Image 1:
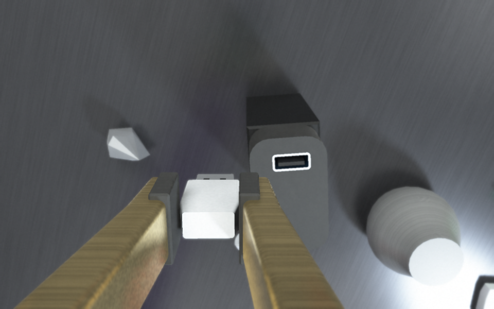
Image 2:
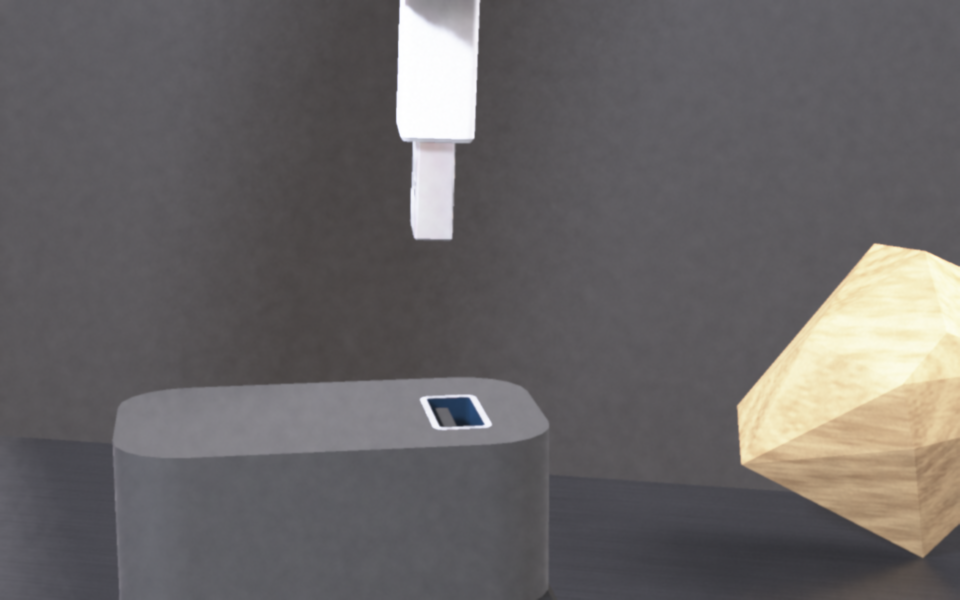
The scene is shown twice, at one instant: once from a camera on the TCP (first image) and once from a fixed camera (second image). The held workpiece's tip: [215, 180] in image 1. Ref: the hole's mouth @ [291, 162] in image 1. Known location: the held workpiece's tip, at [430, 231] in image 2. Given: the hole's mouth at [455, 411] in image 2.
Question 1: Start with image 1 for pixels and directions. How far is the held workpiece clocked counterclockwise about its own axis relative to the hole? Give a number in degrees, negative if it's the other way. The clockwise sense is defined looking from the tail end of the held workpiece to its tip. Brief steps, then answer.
Across its tip, its midline runs from [197, 180] to [233, 180]
Matched to the hole, that would run from [197, 181] to [233, 178]
So it's rolled about 4° clockwise
=> -4
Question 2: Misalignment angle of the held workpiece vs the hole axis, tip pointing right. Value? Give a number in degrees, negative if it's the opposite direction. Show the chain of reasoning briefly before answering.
Tip at [215, 180]
30 mm back along its center line: [210, 215]
If it were straight, that would be at [208, 219]
The difference has a component of 1.9 px right
At about 3.71 px/mm, that's 1.9 / 3.71 = 0.5 mm
Its tail end leans asin(0.5 / 30) = 1° that way, so its tip points left
=> -1
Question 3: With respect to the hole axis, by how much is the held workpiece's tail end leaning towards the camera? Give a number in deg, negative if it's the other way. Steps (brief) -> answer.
If it were straight, the held workpiece would be seen about 21° from end-on
It's seen about 18° from end-on
Its tail end leans 21 - 18 = 3° closer to the camera, so its tip points farther from the camera
=> 3
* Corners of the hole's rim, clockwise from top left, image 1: [274, 156], [308, 154], [308, 167], [274, 169]
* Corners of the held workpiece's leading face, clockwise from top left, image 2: [410, 222], [446, 223], [452, 241], [414, 240]
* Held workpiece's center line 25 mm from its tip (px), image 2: [437, 25]
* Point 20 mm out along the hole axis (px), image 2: [454, 232]
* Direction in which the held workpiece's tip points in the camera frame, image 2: [-0.04, 0.98, 0.21]
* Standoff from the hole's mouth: 15.6 mm
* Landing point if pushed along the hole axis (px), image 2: [431, 355]
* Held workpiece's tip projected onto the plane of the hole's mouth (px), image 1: [218, 165]
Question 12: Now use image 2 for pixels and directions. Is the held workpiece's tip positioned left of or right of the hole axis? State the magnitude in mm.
Left, 2.7 mm
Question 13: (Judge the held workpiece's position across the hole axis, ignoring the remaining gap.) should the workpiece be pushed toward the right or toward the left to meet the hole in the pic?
toward the right
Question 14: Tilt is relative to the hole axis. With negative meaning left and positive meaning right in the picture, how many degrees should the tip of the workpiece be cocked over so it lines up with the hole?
2°
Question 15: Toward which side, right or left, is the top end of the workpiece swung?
right
